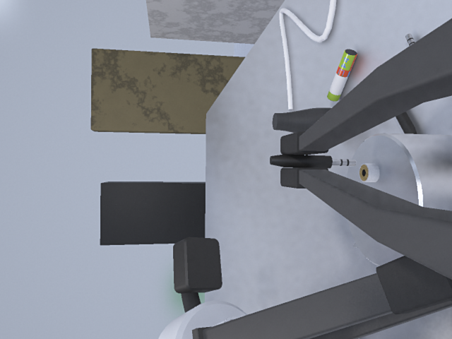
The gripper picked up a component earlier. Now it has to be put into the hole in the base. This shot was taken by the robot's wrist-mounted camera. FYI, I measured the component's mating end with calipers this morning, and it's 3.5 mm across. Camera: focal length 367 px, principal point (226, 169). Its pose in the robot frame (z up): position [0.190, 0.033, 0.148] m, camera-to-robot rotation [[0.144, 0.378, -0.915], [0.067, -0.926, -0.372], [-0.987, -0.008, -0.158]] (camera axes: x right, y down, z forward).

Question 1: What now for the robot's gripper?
Move the component 5 mm toward the bottom of the picture and 2 mm nearer to the camera. Then guide it straight in.

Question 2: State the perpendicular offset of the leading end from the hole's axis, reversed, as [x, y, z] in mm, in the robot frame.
[3.9, -3.9, 0.0]

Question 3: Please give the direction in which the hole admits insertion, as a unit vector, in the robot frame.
[0.00, 0.00, -1.00]

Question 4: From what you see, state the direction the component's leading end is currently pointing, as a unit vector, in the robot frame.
[0.03, -0.01, -1.00]

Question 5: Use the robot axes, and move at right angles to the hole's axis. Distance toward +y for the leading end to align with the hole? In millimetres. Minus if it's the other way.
-4
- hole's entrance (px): (363, 172)
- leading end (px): (355, 162)
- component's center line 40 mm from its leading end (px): (281, 160)
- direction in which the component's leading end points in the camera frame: [0.99, 0.03, 0.14]
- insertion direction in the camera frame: [0.99, 0.01, 0.16]
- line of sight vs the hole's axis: 60°
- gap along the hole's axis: 4 mm
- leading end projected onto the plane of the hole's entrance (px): (361, 163)
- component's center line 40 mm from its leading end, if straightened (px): (281, 162)
